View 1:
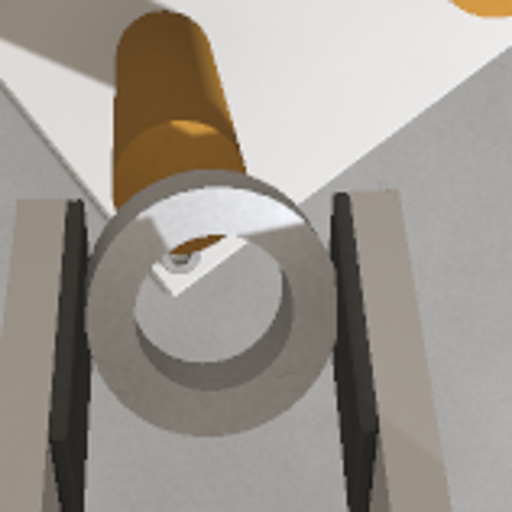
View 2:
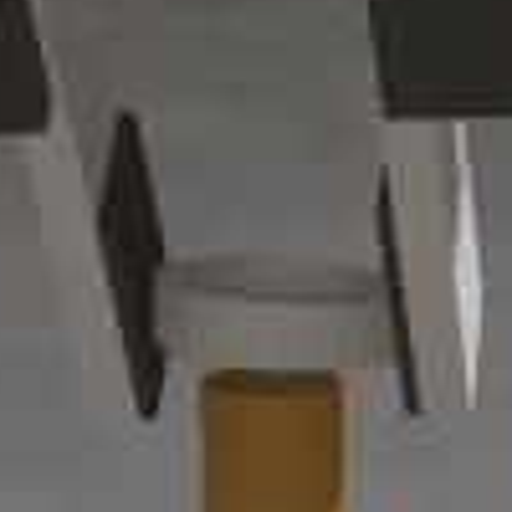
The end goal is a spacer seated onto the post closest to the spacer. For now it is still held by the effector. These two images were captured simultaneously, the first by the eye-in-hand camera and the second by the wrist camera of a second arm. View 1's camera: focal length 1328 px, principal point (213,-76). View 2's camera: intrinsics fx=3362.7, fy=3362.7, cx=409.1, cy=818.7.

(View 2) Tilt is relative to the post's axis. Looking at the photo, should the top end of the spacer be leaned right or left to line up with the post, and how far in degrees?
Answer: Left, 3.6°
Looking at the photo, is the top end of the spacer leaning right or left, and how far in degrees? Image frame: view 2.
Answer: Right, 3.6°
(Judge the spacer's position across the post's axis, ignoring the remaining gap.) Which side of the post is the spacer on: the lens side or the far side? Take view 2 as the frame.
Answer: the lens side
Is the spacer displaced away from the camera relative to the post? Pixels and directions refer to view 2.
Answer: No
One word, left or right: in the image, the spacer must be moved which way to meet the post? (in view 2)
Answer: left
